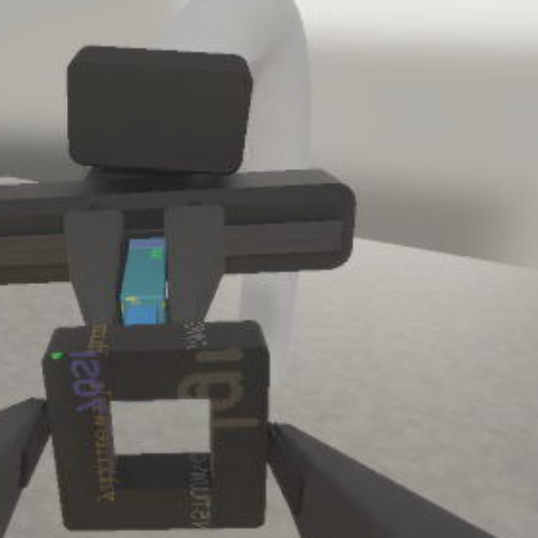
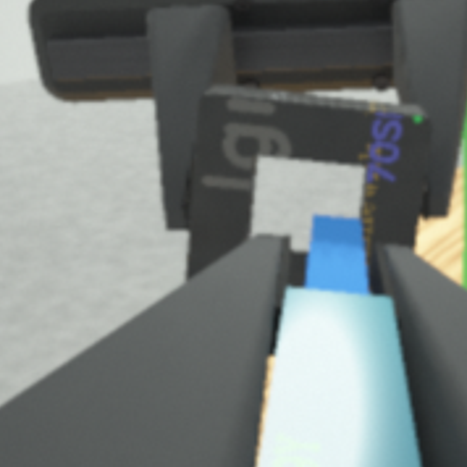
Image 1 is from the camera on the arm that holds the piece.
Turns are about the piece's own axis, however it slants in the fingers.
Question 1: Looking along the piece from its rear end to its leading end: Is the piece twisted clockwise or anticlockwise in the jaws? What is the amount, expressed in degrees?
Anticlockwise, 9°
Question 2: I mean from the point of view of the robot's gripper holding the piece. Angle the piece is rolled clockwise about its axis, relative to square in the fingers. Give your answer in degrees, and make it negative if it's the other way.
-9
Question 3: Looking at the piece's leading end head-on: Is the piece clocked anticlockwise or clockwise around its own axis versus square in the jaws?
Clockwise
